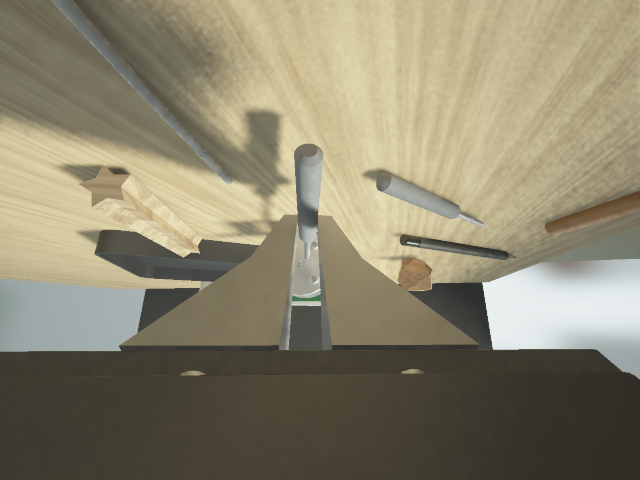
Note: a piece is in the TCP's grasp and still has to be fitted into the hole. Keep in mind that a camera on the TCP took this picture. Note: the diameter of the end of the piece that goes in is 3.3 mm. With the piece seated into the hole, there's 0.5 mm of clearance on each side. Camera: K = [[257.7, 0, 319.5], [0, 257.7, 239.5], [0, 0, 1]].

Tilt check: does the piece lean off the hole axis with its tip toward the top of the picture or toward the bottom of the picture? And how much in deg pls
7 degrees down

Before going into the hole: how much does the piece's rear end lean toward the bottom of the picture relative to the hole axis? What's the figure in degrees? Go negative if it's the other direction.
-7

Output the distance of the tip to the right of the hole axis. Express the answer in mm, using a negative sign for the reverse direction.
3.2

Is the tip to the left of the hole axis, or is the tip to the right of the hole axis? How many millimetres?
3.2 mm right

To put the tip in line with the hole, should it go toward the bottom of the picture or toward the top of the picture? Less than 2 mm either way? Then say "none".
down

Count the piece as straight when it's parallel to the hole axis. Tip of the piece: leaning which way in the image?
Left
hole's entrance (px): (302, 264)
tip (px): (307, 259)
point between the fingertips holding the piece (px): (307, 219)
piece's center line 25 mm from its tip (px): (307, 245)
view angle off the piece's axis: 19 degrees

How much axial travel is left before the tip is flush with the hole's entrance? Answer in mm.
Hard to tell when looking along the axis: about 0 to 3 mm. A side view would settle it.
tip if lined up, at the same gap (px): (302, 264)
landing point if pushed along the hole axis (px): (307, 259)
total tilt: 9 degrees
